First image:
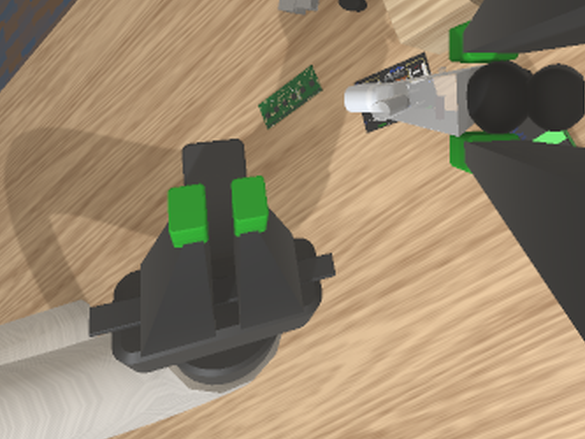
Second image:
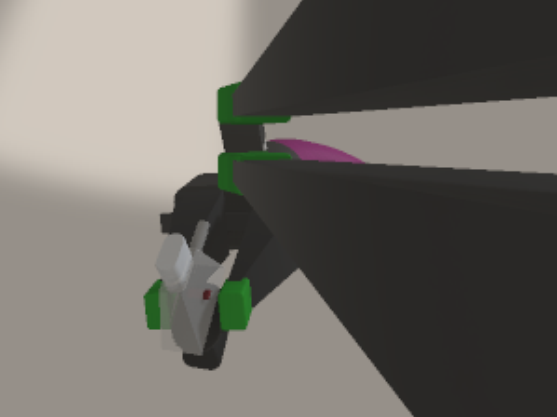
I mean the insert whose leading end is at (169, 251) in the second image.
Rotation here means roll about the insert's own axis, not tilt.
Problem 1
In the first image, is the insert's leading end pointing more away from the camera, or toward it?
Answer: away
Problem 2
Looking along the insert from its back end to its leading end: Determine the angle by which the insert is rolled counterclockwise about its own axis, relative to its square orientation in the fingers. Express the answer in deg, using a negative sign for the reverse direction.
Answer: 7
